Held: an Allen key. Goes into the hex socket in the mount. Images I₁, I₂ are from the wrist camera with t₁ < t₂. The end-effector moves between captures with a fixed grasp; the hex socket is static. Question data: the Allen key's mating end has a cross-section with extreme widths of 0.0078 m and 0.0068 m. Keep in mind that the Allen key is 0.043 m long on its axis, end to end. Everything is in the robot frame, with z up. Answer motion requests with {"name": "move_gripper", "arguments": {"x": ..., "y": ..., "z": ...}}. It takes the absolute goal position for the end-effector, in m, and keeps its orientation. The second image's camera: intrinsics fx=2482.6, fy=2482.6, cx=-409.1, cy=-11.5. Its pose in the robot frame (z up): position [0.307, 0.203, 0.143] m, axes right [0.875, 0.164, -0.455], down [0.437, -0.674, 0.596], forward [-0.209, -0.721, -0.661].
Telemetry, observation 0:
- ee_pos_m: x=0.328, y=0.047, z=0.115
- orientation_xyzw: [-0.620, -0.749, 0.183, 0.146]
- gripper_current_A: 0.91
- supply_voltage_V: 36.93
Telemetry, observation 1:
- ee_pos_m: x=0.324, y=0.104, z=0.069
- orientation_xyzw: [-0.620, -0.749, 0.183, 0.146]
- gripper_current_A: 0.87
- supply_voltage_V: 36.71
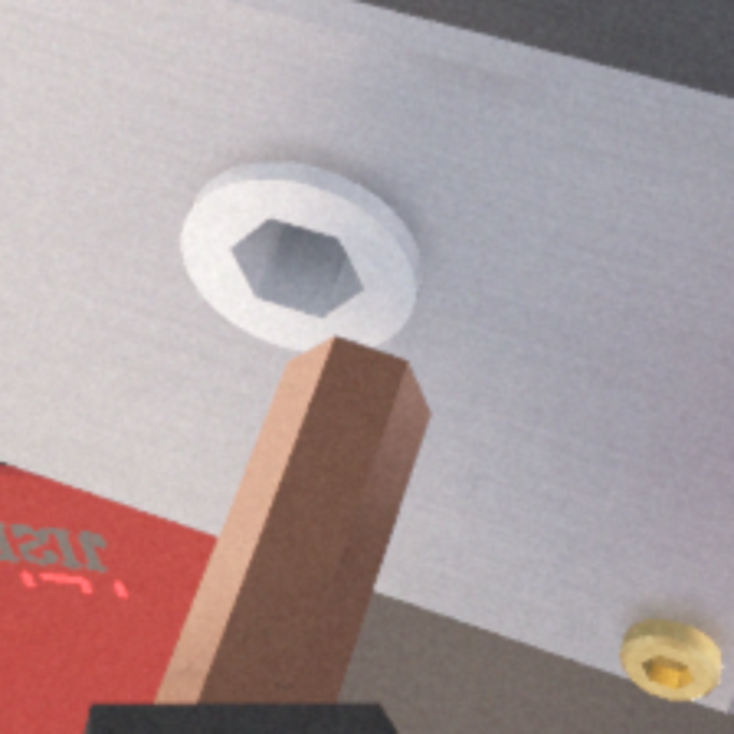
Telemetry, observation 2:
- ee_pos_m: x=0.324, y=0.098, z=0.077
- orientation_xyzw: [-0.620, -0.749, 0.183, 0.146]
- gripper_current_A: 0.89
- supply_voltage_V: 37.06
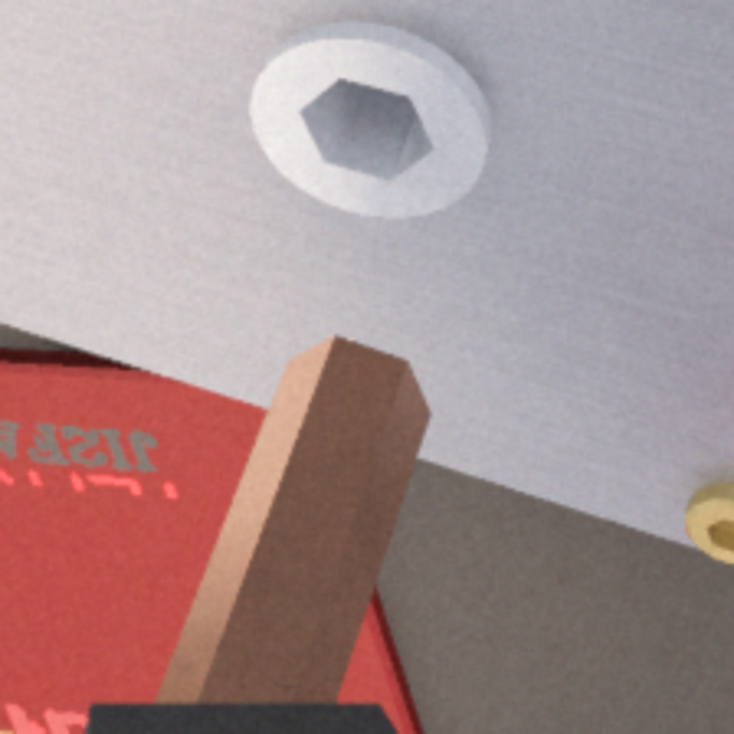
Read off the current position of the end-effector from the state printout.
x=0.324, y=0.098, z=0.077

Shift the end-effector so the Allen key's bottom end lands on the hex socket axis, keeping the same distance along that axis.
{"name": "move_gripper", "arguments": {"x": 0.320, "y": 0.094, "z": 0.077}}
